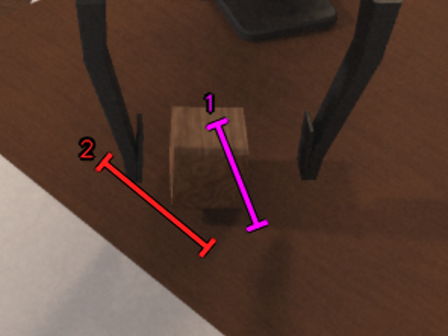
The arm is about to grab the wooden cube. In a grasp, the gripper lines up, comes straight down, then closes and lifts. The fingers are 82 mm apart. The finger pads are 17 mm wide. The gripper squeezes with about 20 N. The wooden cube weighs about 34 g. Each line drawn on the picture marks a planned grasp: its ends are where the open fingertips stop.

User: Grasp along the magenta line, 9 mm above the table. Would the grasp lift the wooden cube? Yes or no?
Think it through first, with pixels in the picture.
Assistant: Open fingertips: (217, 124) and (257, 225)
Way in: clear.
The fingers overlap it by 29 mm from their tips.
Width at the pads: 40 mm
Once gripped, the pads press on it about 5° from head-on.
Weight: about 34 g
Center of mass: (207, 157), 16 mm horizontally from the middle of where it's gripped
The pads can hold that.
Answer: Yes
